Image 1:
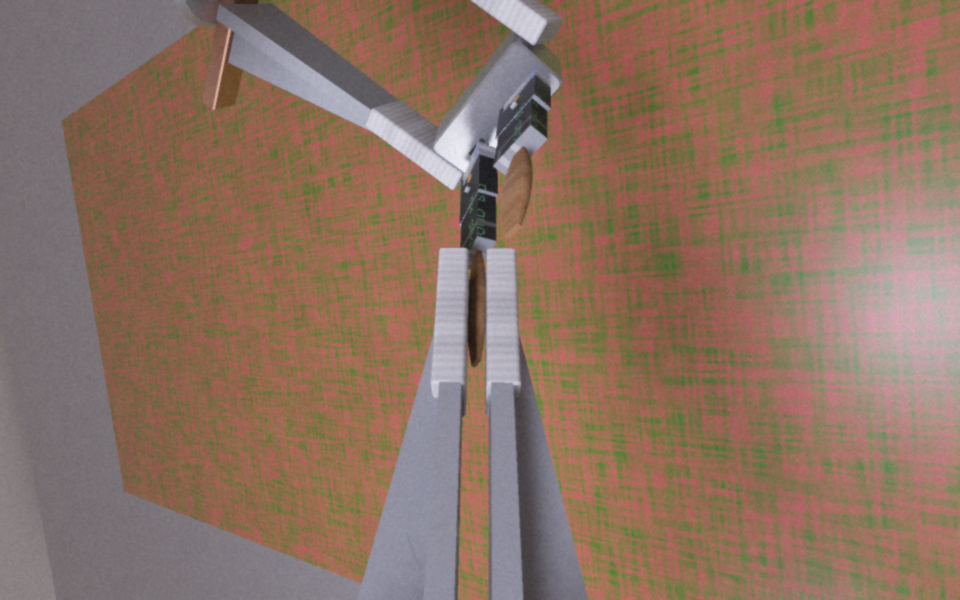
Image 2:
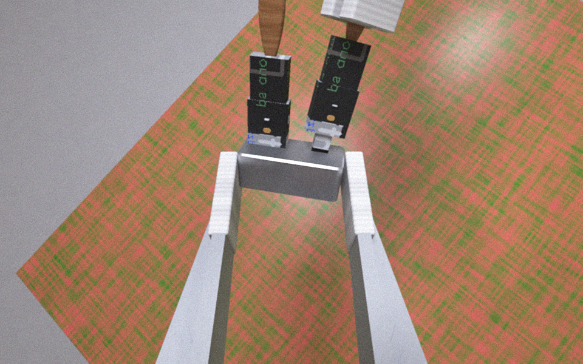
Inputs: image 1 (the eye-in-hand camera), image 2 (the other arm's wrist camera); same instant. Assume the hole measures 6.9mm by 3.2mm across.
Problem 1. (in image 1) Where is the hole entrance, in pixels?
(478, 148)

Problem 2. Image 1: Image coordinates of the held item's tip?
(478, 150)

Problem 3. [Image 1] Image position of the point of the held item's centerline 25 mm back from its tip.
(478, 210)

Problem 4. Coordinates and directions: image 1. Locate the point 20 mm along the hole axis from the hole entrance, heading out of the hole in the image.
(471, 182)

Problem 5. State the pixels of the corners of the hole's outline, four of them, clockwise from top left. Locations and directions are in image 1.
(481, 137), (489, 144), (476, 159), (468, 153)

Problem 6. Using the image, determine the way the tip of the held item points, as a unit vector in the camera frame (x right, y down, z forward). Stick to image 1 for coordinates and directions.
[0.01, -0.83, 0.55]

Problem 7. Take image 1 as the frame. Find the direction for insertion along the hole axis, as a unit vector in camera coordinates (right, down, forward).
[0.10, -0.68, 0.73]

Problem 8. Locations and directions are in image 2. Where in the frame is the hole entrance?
(320, 150)

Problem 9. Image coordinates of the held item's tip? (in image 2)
(319, 147)

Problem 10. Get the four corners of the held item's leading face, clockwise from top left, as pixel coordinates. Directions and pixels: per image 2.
(311, 145), (326, 147), (328, 150), (312, 147)

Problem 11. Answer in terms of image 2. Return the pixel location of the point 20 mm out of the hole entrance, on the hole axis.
(326, 103)

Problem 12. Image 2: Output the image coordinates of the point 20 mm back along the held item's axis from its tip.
(334, 98)

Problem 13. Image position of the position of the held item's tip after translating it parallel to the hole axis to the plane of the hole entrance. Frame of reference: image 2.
(319, 150)

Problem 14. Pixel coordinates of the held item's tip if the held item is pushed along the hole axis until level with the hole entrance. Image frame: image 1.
(479, 148)

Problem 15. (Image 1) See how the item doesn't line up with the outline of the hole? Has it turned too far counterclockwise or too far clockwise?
counterclockwise

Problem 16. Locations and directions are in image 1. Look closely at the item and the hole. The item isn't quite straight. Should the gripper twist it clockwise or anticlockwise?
clockwise

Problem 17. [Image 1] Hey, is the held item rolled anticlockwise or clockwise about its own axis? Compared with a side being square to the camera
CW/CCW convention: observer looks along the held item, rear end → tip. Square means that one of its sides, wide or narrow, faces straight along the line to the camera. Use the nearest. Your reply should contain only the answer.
clockwise

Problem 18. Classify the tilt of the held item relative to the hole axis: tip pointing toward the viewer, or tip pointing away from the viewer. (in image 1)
toward

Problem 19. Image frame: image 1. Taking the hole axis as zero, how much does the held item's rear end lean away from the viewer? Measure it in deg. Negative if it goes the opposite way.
13

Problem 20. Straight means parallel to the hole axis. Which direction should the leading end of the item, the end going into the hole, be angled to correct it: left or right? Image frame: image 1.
right

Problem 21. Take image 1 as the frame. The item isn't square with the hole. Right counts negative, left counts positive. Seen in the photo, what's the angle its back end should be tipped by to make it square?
7°

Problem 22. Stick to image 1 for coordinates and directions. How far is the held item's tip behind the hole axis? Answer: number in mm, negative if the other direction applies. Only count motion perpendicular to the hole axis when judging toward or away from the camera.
0

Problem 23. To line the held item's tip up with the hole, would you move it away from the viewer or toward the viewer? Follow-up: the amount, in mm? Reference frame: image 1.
0 mm

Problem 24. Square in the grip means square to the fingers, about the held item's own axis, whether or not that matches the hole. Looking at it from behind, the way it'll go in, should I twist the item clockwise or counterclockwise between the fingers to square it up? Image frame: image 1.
counterclockwise

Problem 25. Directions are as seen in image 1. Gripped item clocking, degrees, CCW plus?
-21°
